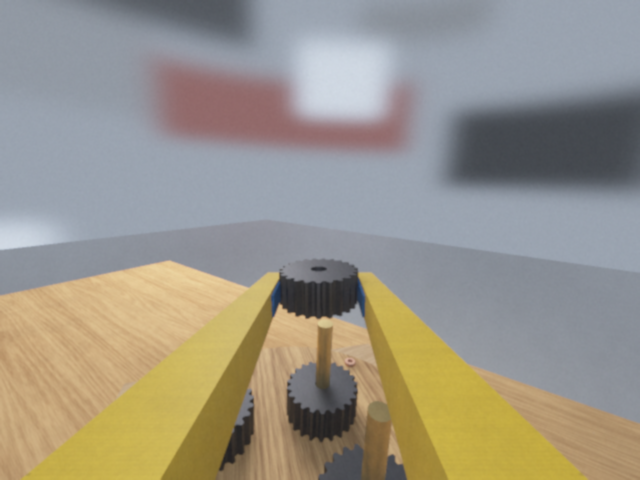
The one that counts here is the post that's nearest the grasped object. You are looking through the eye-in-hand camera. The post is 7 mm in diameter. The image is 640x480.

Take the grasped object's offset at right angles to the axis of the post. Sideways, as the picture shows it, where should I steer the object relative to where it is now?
Further right
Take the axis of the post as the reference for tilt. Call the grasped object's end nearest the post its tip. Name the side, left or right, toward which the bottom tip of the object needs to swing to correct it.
left
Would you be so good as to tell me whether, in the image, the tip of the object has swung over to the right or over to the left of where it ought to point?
It has swung 3° over to the right.
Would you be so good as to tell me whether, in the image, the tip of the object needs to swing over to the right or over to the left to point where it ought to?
It needs to swing 3° over to the left.
